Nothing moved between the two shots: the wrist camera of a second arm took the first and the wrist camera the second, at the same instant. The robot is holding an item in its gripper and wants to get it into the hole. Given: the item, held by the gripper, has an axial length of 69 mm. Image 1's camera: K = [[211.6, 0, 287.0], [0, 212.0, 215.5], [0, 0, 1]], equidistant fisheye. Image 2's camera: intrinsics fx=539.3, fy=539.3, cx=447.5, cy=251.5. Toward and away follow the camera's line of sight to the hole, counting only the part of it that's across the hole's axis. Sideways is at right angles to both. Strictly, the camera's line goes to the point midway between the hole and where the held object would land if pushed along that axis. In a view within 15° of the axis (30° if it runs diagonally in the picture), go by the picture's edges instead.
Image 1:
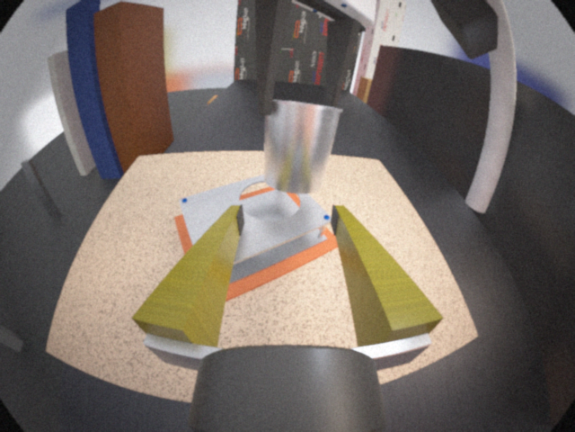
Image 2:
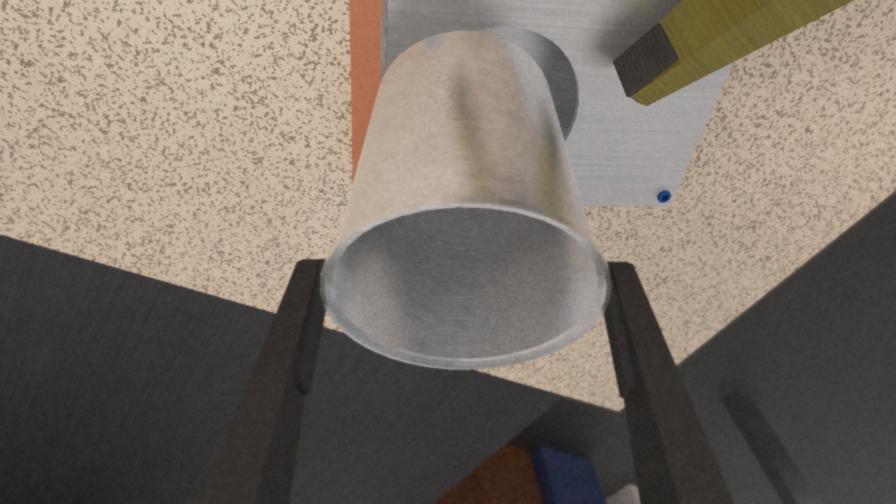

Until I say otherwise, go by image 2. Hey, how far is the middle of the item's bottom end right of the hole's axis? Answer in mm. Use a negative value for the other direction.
-9.7

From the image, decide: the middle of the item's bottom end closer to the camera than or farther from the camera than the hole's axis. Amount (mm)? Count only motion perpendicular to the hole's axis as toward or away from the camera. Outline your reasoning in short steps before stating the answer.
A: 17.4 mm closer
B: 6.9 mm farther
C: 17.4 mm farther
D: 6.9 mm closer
Image 2: leading end at [463, 112], hole at [496, 113]
Image 1: leading end at [293, 181], hole at [269, 198]
Let g be the gap along the axis, d the offset away from image 2's camera, and s the offset to the right in image 2
s ≈ -9.7 mm
In image 2 it looks -4.5 mm out along the axis: 0.48 g + 0.87 d + 0.04 s = -4.5
In image 1 it looks 16.9 mm out along the axis: 0.76 g + 0.34 d - 0.55 s = 16.9
Solving: g = 23.0 mm, d = -17.4 mm
=> A

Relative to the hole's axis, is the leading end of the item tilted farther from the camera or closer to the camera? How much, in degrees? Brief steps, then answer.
Leading end at [463, 112]
50 mm back along its center line: [464, 238]
If it were straight, that would be at [496, 209]
The difference has a component of 18.2 px farther from the camera
At about 3.29 px/mm, that's 18.2 / 3.29 = 5.5 mm
Its rear end leans asin(5.5 / 50) = 6° that way, so its leading end points closer to the camera
=> 6° closer

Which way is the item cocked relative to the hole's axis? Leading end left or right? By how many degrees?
11° right
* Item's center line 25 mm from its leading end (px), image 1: [296, 154]
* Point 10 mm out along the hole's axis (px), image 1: [270, 190]
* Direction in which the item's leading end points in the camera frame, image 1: [-0.11, 0.85, 0.52]
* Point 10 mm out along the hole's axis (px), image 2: [502, 127]
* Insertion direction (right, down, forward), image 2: [-0.13, -0.64, 0.75]
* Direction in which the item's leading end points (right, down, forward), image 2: [0.02, -0.77, 0.63]
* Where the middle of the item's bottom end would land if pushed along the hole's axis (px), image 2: [453, 82]
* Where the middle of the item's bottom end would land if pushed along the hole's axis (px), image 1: [290, 200]

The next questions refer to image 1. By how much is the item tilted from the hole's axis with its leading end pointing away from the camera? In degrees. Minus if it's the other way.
-13

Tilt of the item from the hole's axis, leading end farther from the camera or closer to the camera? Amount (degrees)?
13° closer
